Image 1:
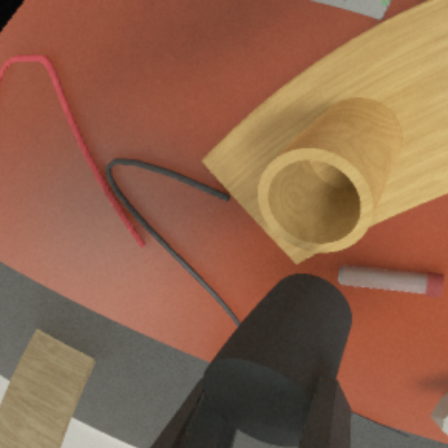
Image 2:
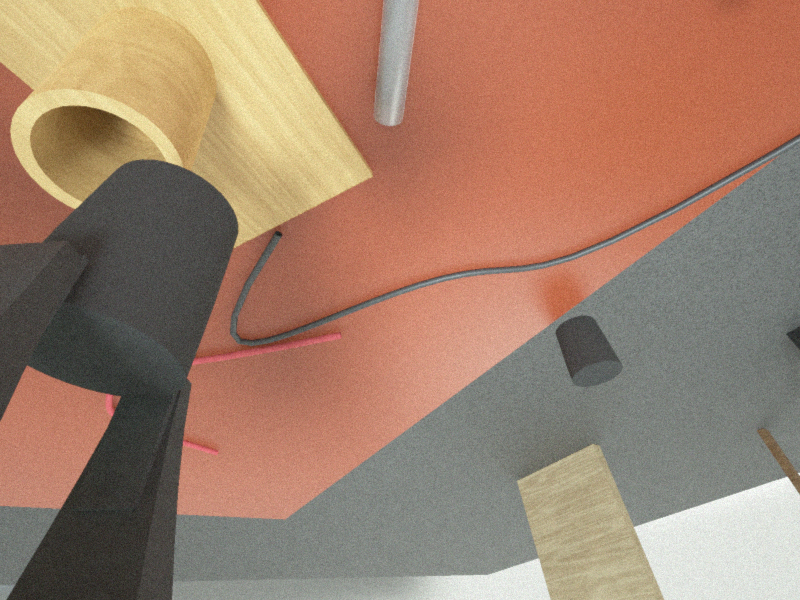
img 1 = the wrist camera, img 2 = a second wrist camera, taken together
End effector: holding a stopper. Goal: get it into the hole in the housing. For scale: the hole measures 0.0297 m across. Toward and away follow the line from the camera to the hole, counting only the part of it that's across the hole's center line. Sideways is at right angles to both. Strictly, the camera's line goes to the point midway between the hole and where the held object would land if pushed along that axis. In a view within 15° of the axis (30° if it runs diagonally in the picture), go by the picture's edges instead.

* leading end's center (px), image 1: [310, 312]
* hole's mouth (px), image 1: [313, 204]
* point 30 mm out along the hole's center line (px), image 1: [273, 272]
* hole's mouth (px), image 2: [103, 164]
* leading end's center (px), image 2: [176, 212]
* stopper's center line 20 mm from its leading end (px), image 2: [133, 282]
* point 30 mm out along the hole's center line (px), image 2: [57, 247]
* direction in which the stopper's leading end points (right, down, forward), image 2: [0.09, -0.77, 0.63]
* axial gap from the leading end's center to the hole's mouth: 23 mm
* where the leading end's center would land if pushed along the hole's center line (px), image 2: [195, 154]
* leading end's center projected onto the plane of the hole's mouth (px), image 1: [330, 261]

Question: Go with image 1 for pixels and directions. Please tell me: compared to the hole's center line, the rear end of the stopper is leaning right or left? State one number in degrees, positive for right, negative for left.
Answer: -8

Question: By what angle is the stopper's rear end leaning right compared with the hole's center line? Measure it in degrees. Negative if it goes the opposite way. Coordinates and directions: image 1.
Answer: -8

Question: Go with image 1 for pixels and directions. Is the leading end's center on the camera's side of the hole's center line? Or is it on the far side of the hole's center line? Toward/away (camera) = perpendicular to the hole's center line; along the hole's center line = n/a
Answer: far side

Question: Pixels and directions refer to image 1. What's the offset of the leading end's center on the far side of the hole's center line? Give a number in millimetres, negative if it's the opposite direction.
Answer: +18

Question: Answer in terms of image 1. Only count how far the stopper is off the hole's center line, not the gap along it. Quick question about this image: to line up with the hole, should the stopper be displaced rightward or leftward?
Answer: It should be displaced leftward.

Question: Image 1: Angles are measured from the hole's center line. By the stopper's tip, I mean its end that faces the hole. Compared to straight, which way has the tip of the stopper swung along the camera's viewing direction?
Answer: Away from the camera

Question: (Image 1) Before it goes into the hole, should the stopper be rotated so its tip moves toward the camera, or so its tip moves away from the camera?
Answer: It should be rotated so its tip moves toward the camera.

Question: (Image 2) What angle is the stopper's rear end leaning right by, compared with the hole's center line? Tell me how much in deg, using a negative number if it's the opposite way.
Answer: -8

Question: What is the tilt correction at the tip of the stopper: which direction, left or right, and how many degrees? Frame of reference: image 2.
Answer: Left, 8°
